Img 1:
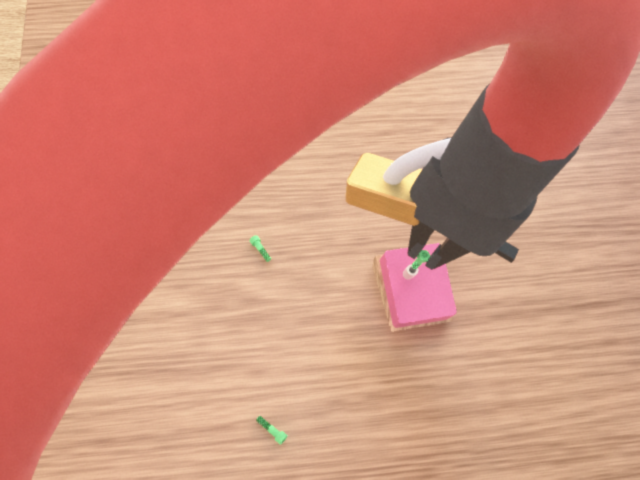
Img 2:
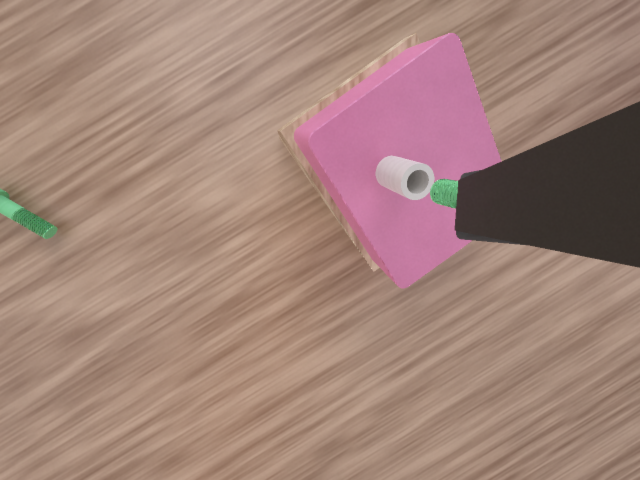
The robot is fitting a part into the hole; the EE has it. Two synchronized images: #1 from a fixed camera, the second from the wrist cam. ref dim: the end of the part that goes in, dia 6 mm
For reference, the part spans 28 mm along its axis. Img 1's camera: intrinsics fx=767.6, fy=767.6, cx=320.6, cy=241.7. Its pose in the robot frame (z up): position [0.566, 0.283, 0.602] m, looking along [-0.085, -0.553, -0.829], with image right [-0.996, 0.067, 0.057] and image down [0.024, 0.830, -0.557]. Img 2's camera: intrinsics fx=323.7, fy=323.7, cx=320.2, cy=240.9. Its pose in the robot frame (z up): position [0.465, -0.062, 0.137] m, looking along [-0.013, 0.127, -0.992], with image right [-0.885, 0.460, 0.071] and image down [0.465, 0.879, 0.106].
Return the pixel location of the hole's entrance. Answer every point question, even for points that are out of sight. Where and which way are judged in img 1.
(412, 269)
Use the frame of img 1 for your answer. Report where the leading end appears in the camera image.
(415, 265)
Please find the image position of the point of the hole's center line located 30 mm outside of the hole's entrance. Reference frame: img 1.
(421, 261)
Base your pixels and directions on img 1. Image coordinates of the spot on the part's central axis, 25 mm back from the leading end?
(423, 256)
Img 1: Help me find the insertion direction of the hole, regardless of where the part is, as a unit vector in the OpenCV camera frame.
[-0.12, 0.27, 0.96]
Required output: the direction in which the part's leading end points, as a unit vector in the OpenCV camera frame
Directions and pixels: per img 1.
[-0.17, 0.34, 0.92]
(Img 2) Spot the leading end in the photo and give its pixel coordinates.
(440, 191)
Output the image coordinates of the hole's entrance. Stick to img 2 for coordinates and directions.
(417, 182)
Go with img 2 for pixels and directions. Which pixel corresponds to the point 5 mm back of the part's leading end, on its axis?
(454, 194)
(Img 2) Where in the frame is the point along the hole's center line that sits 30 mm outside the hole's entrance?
(503, 213)
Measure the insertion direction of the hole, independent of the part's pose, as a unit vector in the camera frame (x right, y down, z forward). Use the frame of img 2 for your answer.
[-0.25, -0.36, 0.90]
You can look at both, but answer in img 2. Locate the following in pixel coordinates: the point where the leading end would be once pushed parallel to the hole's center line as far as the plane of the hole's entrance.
(414, 181)
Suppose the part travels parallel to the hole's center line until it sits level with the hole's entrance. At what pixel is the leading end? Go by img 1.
(411, 269)
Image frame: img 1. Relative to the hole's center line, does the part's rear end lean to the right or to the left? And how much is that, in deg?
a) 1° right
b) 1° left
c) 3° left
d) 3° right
d
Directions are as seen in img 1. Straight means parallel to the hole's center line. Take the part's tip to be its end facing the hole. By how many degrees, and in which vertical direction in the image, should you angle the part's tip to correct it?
5° up
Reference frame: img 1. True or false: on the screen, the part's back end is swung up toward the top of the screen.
True
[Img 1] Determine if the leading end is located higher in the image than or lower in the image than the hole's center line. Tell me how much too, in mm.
Higher, 0.5 mm
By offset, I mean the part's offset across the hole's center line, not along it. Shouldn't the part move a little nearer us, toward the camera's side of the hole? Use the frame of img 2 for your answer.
No
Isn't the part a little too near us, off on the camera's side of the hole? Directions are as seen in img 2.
Yes
